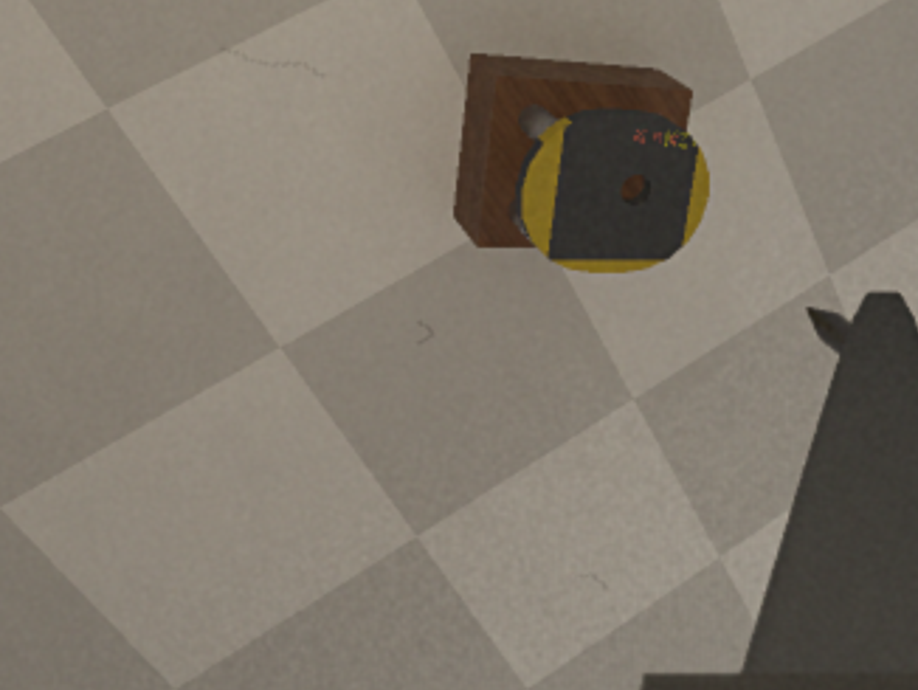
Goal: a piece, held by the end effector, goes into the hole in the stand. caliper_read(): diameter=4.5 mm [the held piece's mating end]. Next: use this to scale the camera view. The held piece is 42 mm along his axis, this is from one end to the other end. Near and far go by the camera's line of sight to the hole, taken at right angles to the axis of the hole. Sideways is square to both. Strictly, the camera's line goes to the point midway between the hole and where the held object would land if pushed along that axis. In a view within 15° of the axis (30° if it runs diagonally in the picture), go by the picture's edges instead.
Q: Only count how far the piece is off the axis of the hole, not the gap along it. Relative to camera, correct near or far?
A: Near

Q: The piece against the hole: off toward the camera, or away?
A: away
